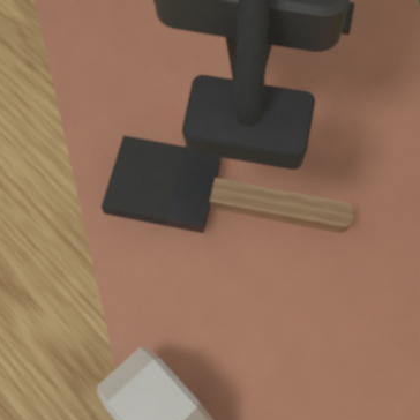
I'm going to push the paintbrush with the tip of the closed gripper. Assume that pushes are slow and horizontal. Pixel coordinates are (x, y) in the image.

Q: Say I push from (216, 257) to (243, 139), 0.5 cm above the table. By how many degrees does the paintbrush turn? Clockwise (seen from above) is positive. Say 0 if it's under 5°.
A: -43

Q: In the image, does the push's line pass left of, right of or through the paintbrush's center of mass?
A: Right of it

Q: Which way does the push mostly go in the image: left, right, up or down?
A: up
